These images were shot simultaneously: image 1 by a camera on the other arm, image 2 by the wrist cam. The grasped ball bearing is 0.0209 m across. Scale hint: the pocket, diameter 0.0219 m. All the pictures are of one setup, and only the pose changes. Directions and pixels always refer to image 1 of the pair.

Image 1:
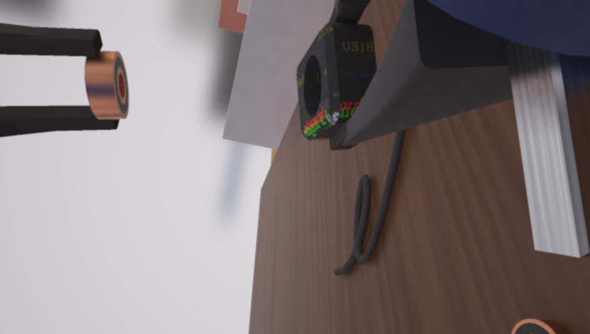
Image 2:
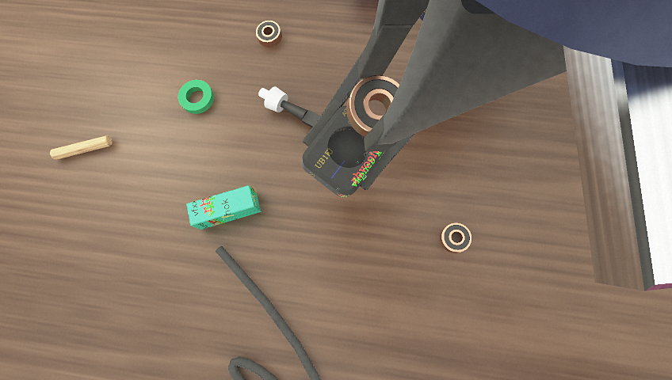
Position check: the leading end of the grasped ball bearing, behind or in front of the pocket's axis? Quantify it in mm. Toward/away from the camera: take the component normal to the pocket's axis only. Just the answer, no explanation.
0.0 mm

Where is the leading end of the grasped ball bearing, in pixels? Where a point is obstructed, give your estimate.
(121, 85)

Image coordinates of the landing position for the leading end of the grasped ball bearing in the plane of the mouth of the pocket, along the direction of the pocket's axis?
(311, 86)

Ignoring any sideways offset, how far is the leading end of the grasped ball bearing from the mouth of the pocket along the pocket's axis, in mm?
62.9 mm

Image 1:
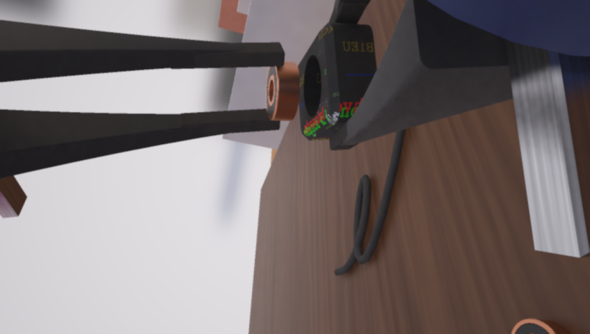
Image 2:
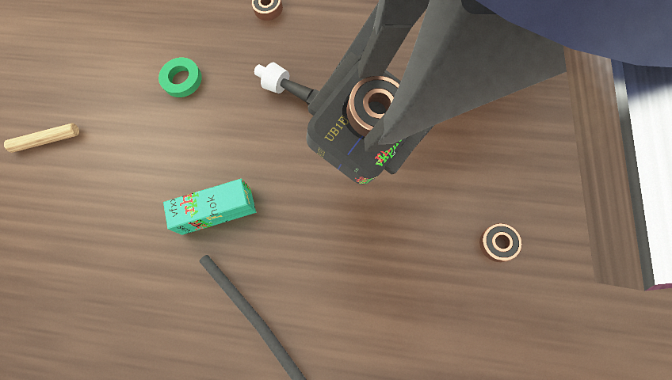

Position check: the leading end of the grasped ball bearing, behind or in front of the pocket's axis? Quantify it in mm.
Behind, 1.0 mm

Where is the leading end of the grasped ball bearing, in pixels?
(291, 91)

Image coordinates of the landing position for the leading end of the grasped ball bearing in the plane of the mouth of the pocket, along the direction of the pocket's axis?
(310, 91)

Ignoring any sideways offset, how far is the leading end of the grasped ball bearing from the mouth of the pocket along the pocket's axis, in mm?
7.3 mm

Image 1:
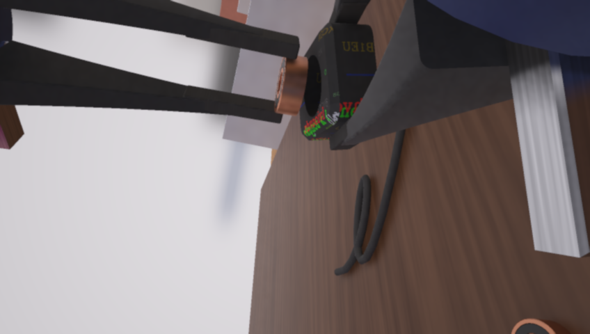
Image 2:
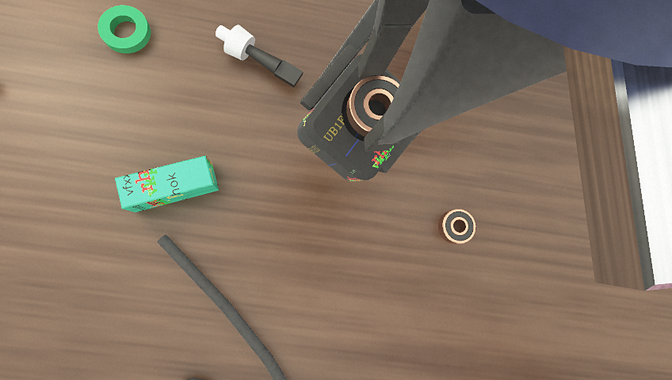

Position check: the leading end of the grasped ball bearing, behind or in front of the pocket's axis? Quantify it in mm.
In front, 0.3 mm

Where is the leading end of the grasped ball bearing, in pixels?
(300, 87)

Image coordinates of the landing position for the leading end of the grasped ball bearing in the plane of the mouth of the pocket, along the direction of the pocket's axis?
(312, 87)

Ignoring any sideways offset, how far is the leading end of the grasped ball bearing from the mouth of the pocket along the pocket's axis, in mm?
4.4 mm

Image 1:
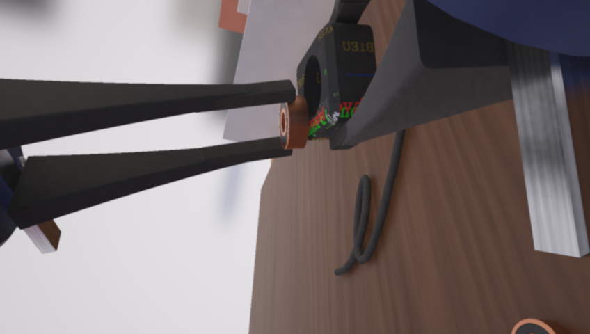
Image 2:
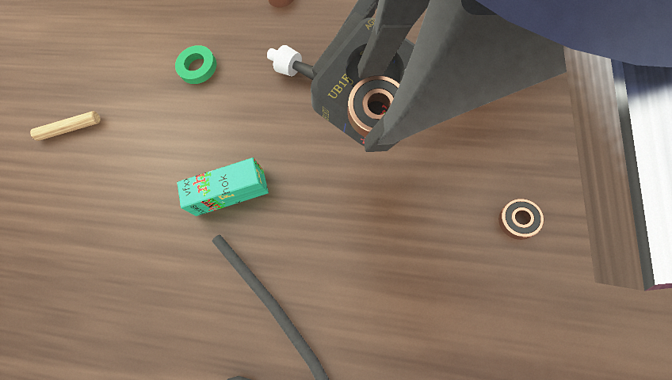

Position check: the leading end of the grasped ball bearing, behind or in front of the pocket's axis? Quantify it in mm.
Behind, 10.1 mm

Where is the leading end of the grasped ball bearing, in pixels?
(301, 122)

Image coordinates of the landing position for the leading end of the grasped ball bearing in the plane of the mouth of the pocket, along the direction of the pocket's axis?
(304, 122)

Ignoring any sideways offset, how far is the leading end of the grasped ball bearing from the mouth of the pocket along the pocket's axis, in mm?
1.0 mm

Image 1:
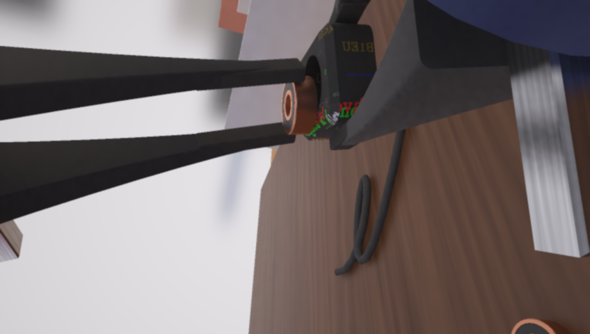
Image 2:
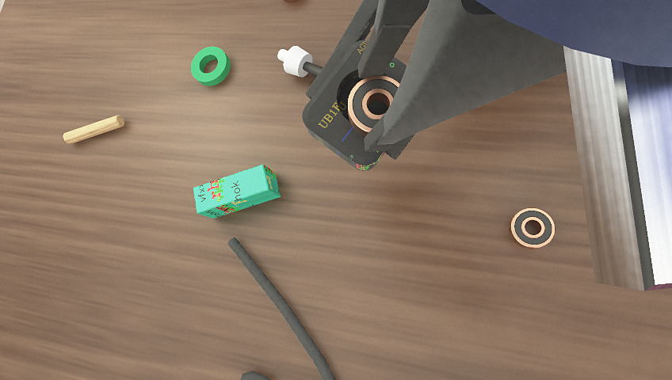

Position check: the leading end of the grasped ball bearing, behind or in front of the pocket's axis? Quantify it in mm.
Behind, 0.2 mm

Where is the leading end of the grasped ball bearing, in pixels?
(307, 105)

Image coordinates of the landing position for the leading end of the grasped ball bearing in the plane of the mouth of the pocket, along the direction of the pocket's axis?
(311, 105)

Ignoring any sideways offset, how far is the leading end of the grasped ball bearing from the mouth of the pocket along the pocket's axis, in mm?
1.4 mm

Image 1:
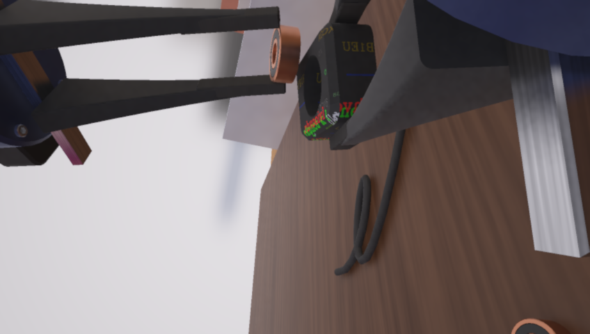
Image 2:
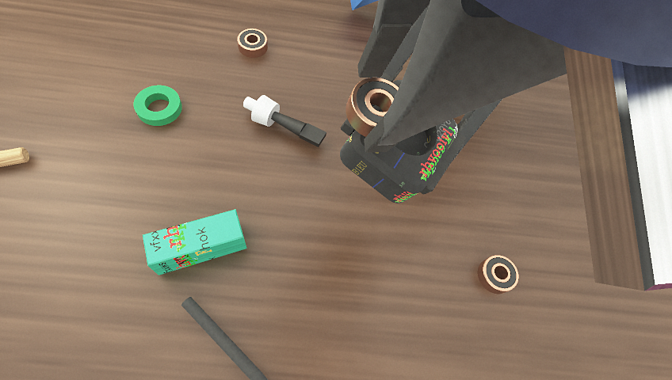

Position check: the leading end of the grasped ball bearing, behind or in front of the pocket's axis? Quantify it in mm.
Behind, 13.2 mm

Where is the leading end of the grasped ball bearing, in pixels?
(293, 55)

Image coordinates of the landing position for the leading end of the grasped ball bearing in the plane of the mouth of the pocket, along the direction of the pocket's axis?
(302, 56)

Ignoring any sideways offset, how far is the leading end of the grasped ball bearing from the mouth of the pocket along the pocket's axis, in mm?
3.7 mm
